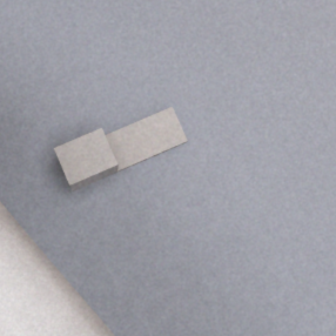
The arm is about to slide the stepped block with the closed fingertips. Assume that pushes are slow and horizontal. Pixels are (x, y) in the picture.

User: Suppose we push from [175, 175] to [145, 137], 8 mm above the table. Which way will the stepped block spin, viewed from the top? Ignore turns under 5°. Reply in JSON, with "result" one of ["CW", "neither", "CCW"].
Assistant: {"result": "CCW"}
